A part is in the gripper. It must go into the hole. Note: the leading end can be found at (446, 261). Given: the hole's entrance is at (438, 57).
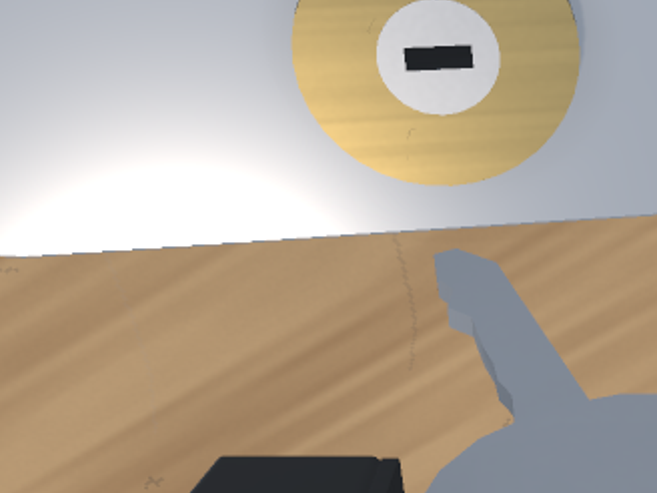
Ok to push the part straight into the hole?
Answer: No. Swing the part's tail end 19° to the left and 6° toward the viewer, pivoting on its leading end. Shift the part 2.4 mm toward the viewer. Then push it straight in.
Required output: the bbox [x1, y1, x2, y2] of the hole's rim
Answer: [403, 44, 473, 71]
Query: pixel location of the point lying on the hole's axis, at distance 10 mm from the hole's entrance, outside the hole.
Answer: (439, 96)
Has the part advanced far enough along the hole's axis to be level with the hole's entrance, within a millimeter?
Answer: no
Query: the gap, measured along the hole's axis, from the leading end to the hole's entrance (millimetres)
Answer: 37.6 mm
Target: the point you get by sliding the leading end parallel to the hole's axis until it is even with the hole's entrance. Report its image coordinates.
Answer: (443, 80)
